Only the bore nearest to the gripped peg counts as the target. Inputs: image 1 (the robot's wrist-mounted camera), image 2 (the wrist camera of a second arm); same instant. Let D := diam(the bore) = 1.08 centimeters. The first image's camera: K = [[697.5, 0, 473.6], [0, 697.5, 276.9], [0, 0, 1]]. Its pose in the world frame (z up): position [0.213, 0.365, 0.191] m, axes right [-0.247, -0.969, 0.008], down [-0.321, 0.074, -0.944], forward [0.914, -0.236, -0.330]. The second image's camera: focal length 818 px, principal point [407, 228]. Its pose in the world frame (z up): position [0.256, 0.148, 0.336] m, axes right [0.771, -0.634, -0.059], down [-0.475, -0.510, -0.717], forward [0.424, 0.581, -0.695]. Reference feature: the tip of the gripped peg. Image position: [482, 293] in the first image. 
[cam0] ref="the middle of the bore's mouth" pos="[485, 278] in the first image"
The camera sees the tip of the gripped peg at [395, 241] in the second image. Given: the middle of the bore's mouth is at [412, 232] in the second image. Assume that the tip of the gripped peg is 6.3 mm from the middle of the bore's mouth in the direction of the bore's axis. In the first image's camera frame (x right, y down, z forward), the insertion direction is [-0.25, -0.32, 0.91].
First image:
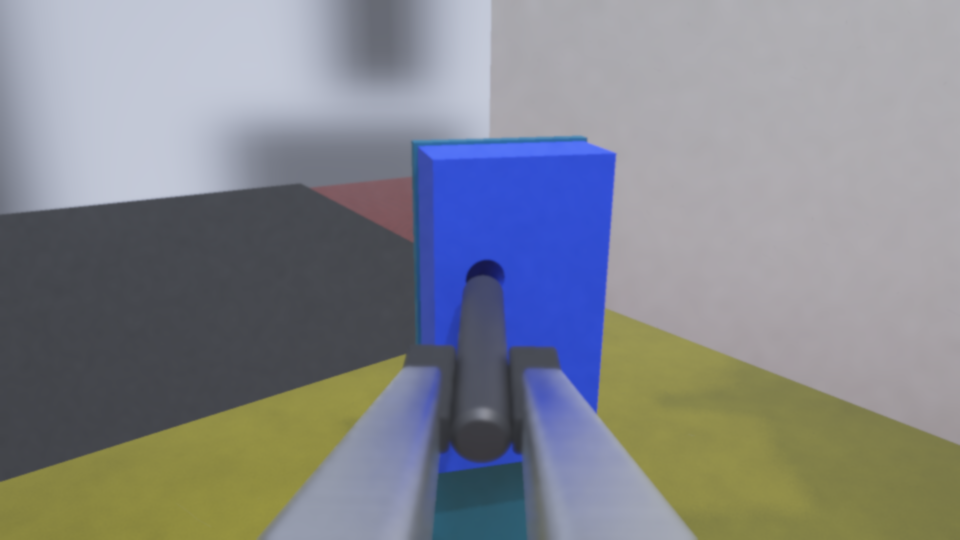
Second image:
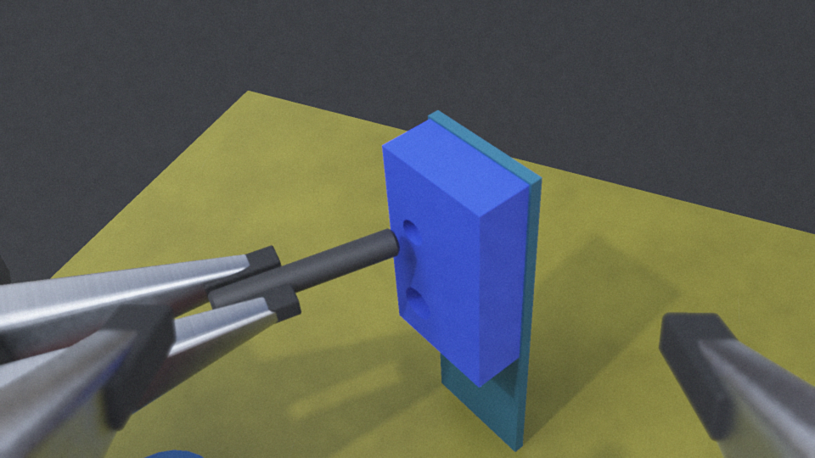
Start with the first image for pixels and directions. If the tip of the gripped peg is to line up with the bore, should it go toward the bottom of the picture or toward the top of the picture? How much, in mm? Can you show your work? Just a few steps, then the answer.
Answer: Tip at [482, 293], bore at [485, 278]
Gap along the axis ≈ 6.3 mm
Pushed straight in, it lands at [476, 285]
Its miss has a component of 5.8 px toward the bottom of the picture
Scale that way ≈ 3.53 px/mm
Offset = 5.8 / 3.53 = 1.6 mm
Final answer: 1.6 mm up
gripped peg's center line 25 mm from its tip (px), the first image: [482, 332]
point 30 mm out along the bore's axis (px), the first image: [519, 321]
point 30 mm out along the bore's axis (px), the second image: [346, 274]
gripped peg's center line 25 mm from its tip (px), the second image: [330, 264]
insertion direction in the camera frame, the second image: [0.77, -0.47, 0.42]
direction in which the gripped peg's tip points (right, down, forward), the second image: [0.91, -0.33, 0.25]
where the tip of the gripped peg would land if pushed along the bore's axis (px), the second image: [408, 232]
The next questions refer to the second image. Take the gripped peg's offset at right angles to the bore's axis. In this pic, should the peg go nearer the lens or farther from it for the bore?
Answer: Nearer
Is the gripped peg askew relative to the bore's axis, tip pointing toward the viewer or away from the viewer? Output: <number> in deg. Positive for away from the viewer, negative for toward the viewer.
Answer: -10
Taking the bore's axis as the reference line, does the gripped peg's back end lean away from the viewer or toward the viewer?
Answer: away
